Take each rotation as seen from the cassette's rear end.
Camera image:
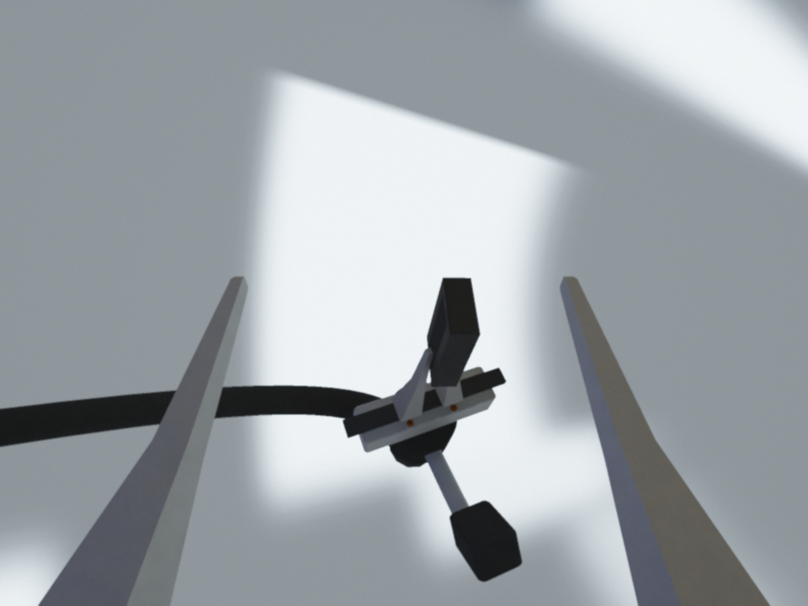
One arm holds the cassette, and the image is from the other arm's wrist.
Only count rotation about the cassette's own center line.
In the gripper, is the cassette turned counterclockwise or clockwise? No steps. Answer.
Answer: counterclockwise
